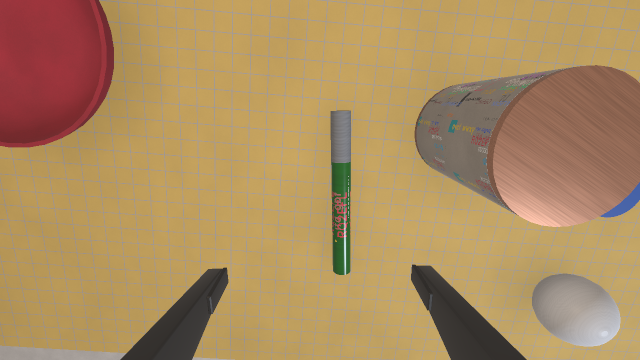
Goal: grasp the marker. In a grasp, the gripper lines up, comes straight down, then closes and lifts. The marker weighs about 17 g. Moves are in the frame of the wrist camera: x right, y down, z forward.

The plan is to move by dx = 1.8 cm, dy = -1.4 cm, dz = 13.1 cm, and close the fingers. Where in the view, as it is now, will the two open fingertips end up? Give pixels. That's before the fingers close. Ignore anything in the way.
[298, 208] and [384, 206]

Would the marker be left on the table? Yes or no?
No

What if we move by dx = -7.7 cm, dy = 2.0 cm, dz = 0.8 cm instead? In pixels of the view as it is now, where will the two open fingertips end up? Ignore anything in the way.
[55, 314] and [227, 312]

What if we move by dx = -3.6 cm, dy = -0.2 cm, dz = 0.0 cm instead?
[137, 269] and [321, 266]
